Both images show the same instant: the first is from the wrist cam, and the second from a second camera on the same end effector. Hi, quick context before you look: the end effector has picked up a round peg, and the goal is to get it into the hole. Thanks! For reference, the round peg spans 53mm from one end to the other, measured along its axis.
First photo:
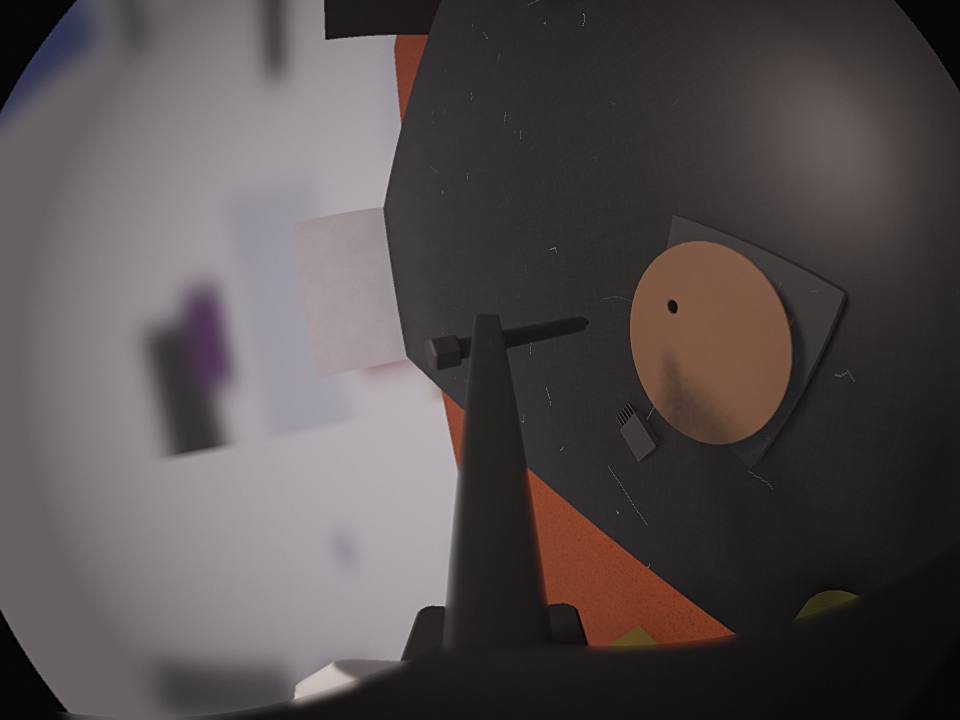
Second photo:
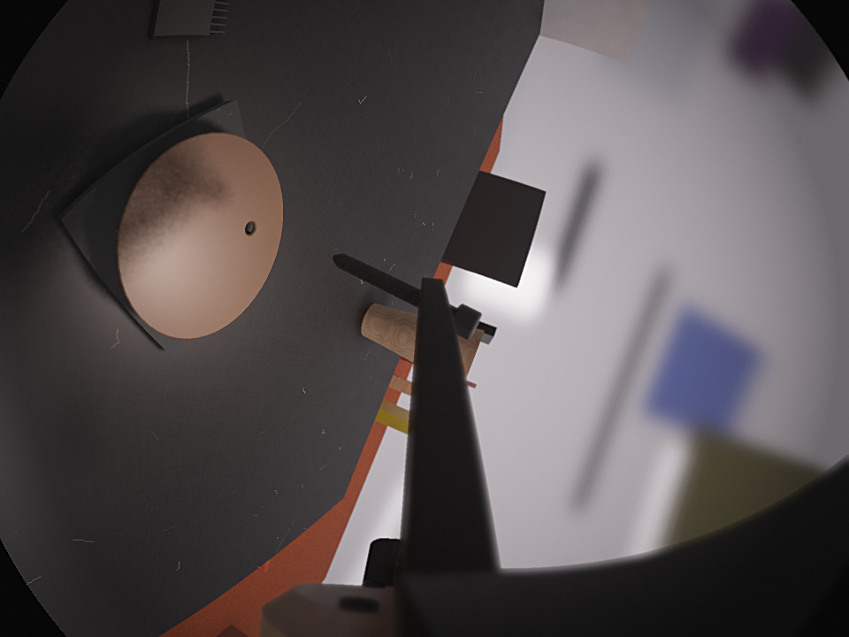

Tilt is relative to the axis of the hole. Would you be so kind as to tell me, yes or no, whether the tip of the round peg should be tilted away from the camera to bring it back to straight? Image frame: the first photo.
No
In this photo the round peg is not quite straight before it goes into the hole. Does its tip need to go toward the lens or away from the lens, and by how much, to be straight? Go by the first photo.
Toward the lens, 6°
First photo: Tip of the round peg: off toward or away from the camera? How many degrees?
Away, 6°
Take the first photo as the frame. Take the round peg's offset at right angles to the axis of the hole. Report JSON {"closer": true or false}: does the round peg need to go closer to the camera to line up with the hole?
{"closer": false}
